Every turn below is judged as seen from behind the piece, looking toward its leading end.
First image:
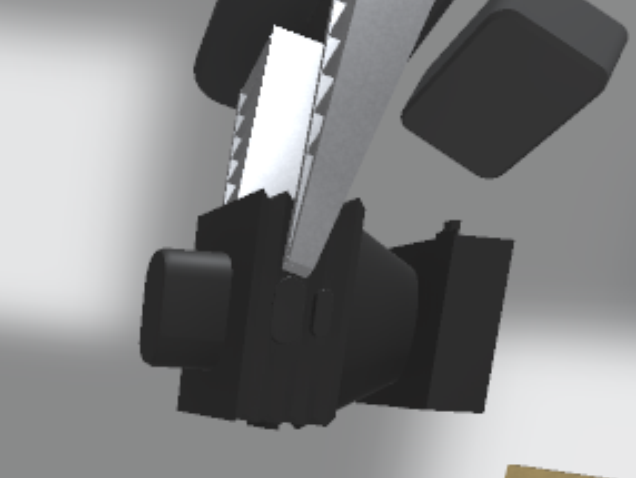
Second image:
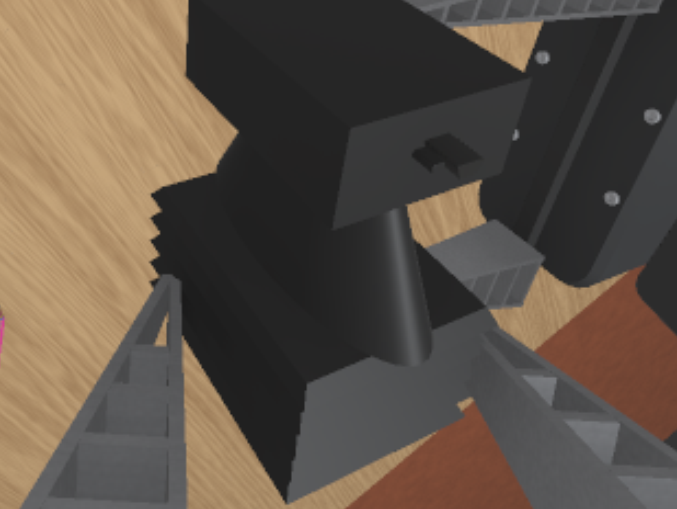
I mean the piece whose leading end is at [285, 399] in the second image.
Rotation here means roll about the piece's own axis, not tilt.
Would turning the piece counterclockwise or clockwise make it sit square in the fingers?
clockwise

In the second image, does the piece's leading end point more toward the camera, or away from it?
away

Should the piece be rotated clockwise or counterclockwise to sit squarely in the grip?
clockwise
